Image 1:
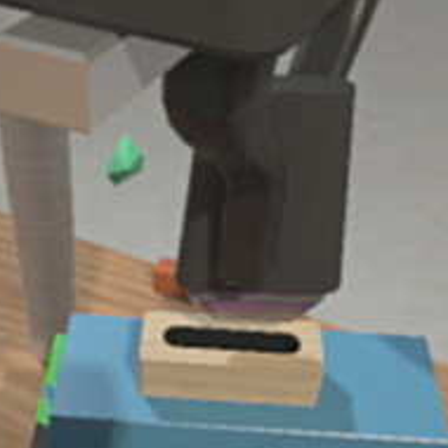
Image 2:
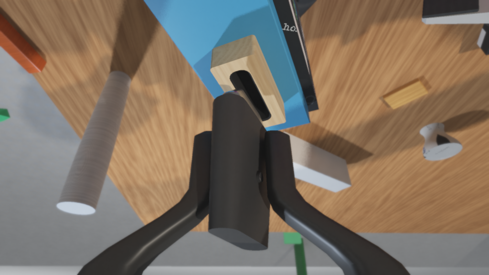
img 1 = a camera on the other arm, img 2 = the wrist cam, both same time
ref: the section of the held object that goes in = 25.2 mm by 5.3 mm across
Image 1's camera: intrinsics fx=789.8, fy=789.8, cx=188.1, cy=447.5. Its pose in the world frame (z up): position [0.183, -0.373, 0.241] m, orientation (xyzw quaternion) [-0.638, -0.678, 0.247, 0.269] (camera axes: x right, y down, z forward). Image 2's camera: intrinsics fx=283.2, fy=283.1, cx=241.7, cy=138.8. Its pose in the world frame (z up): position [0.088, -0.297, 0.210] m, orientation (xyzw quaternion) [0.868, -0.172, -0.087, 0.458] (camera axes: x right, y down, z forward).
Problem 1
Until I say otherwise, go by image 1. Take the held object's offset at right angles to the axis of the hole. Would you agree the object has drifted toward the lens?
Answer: No
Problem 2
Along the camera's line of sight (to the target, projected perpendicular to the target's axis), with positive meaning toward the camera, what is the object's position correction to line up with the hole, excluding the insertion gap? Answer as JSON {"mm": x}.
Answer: {"mm": 0.9}
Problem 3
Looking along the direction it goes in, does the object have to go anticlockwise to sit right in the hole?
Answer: No
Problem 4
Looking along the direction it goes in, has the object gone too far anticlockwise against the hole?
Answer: Yes
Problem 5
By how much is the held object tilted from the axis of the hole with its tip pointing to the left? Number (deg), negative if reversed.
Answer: -1
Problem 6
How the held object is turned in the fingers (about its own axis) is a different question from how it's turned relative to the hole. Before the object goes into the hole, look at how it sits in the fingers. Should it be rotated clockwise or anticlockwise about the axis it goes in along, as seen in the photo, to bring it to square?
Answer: It should be rotated clockwise.
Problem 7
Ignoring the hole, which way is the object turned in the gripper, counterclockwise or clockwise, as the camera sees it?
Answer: It's turned counterclockwise in the gripper.
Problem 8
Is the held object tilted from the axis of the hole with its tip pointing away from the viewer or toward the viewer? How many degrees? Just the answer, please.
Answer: 3° toward
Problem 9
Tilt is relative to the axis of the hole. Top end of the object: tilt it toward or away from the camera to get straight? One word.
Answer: toward
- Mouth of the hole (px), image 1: (232, 339)
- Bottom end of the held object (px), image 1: (253, 317)
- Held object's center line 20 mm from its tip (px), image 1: (264, 219)
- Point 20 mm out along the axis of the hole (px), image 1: (242, 250)
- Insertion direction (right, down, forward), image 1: [-0.05, 0.68, 0.73]
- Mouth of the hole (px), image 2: (252, 98)
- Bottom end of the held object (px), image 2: (247, 104)
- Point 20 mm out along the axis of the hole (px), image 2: (253, 148)
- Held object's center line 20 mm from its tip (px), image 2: (244, 159)
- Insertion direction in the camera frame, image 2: [-0.01, -0.82, 0.57]
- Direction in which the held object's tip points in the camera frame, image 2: [0.05, -0.84, 0.53]
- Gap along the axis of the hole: 5.3 mm
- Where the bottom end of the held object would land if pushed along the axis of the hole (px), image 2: (246, 92)
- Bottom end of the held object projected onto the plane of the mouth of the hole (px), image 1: (250, 339)
